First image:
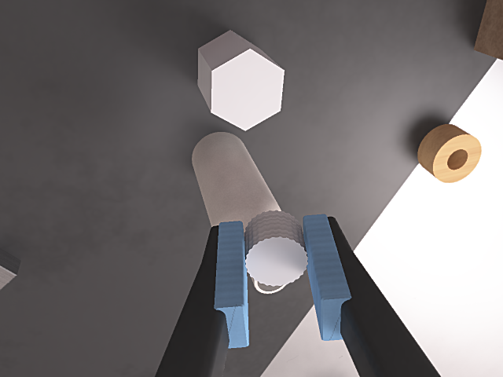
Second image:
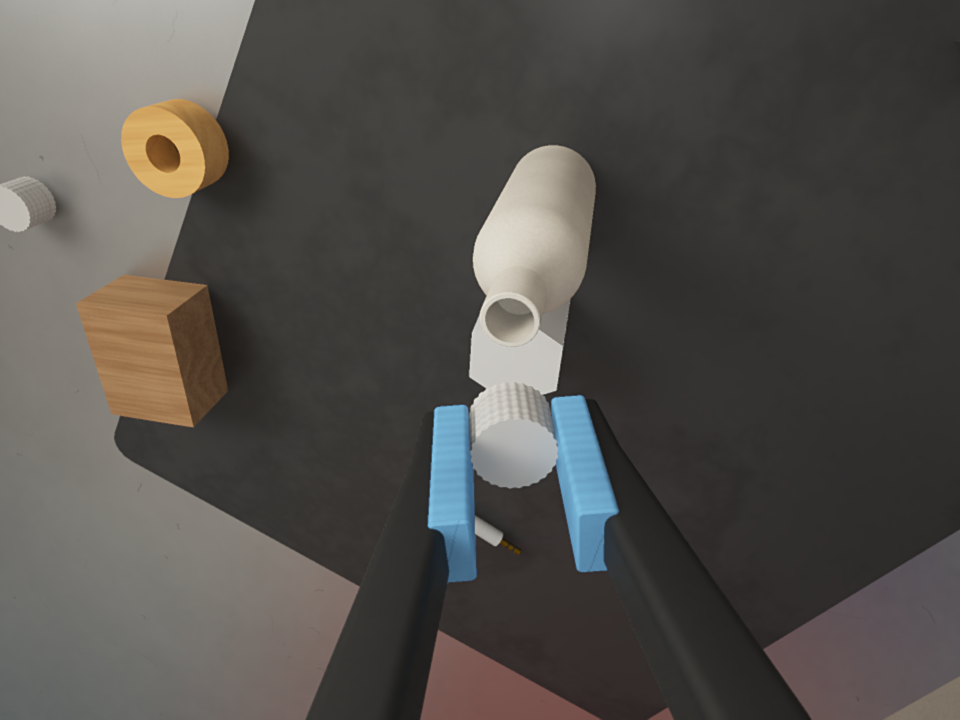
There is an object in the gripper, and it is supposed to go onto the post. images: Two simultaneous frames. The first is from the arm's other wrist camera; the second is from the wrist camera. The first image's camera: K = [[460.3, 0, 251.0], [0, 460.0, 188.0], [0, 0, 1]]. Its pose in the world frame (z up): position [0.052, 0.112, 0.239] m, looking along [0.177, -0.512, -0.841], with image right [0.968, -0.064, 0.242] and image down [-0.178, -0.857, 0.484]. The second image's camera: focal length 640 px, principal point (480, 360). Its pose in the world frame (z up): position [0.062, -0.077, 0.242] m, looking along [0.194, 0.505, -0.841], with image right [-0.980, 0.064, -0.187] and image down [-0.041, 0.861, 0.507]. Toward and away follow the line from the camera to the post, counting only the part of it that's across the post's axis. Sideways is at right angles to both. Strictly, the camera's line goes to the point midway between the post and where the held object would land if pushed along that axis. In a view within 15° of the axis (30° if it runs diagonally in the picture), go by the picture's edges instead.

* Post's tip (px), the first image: (272, 279)
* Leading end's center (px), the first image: (273, 234)
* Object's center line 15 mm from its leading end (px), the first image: (276, 262)
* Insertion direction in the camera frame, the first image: [-0.24, -0.48, 0.84]
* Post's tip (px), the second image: (509, 320)
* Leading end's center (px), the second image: (509, 416)
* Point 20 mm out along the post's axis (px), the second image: (495, 364)
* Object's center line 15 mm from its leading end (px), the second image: (514, 454)
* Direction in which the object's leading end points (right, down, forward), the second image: [-0.03, -0.51, 0.86]
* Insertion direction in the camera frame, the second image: [0.19, -0.51, 0.84]
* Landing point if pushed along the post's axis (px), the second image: (512, 406)
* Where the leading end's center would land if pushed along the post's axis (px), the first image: (270, 227)

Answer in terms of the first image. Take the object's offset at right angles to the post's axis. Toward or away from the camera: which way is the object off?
Toward the camera

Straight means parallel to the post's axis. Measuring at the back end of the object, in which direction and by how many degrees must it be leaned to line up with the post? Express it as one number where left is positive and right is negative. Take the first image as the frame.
-12°

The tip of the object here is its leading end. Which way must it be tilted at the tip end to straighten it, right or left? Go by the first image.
left

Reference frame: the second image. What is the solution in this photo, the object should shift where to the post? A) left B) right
A

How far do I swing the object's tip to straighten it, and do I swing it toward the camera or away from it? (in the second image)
3°, toward the camera
